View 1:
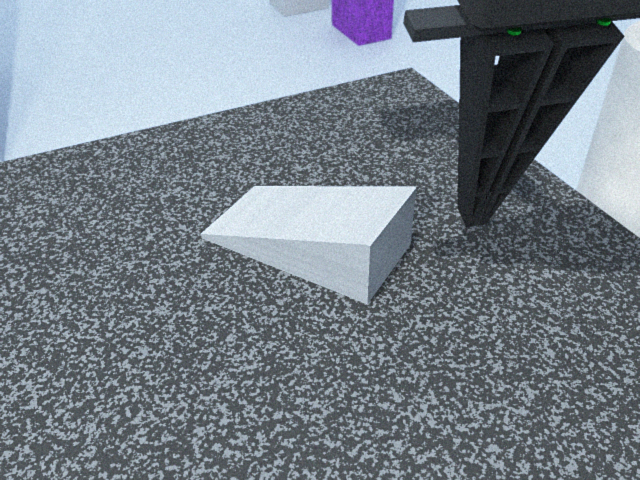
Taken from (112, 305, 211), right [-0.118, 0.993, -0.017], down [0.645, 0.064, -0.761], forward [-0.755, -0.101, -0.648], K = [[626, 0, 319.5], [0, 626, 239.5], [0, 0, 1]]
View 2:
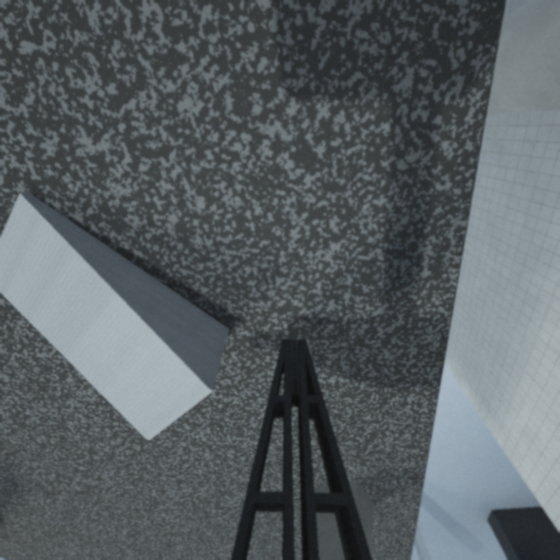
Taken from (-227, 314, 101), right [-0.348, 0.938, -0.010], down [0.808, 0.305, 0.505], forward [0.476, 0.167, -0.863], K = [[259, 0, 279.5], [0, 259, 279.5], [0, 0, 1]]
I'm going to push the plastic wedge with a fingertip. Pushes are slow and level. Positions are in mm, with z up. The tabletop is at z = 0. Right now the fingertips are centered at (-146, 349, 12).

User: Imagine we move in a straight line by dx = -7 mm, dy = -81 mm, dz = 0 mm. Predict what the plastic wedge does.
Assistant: It slides, and turns counterclockwise by about 30° (seen from above).

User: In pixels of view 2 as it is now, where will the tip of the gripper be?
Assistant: (111, 282)

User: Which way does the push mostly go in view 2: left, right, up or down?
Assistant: left

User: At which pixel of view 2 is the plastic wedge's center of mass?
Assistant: (130, 335)

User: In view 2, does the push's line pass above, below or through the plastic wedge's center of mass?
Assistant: Above it
